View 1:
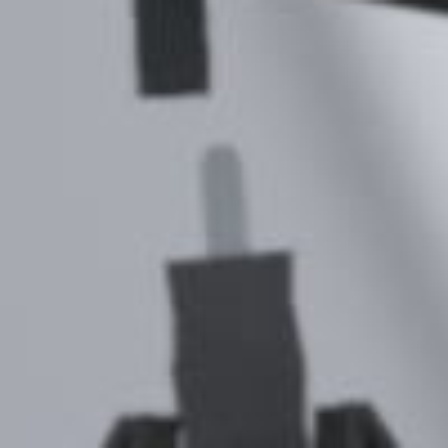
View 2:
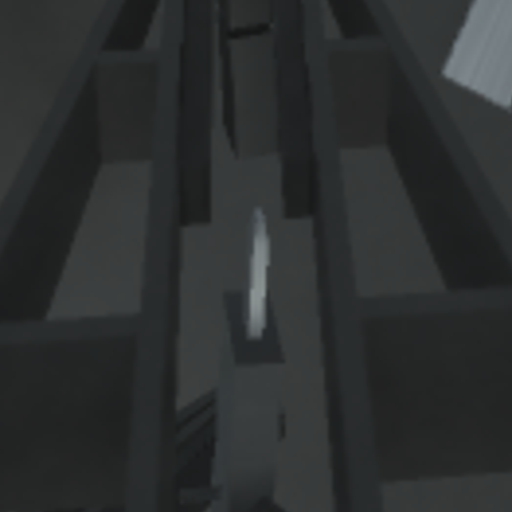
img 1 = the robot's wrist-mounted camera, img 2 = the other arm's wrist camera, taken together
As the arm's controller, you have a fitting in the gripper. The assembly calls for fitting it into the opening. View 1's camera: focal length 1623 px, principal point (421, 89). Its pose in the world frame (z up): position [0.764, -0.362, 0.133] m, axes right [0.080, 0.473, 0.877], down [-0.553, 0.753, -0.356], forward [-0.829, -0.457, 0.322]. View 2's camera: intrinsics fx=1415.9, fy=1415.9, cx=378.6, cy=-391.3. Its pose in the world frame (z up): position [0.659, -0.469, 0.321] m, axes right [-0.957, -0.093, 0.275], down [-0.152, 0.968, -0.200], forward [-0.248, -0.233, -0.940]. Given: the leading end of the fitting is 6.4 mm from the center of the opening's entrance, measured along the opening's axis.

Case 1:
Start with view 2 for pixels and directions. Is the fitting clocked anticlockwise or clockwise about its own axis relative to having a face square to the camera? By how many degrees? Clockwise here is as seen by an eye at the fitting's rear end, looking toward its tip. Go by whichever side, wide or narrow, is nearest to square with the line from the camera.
Hard to tell from this view: somewhere between 46 degrees clockwise and 3 degrees clockwise. I'd look again from closer, or from another side.
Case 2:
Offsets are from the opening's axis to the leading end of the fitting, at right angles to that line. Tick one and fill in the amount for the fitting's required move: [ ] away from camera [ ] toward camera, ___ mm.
Away from camera, 4.2 mm
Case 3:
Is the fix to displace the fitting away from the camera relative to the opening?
Yes
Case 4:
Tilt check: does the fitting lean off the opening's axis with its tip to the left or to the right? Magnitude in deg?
6 degrees right
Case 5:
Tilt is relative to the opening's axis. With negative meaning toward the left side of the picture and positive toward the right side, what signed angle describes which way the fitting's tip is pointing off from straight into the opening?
+6°
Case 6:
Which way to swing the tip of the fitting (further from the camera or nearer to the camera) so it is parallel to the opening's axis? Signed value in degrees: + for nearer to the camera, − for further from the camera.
+2
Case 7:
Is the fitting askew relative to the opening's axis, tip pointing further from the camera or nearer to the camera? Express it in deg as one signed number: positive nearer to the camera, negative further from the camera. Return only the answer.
-2
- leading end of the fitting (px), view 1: (219, 146)
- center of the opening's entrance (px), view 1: (173, 89)
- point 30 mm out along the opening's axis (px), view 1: (189, 386)
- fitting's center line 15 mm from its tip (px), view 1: (231, 288)
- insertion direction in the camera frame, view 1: [-0.10, -0.93, 0.34]
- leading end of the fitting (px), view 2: (259, 215)
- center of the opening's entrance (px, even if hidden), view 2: (251, 138)
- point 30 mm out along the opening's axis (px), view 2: (264, 387)
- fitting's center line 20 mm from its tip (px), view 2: (248, 390)
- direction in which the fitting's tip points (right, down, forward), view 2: [0.07, -0.99, -0.13]
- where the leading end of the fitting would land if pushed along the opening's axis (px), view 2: (256, 159)
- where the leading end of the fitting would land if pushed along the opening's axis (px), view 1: (215, 87)
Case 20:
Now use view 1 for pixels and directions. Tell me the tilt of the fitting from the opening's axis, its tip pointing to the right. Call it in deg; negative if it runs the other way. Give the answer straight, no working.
-1
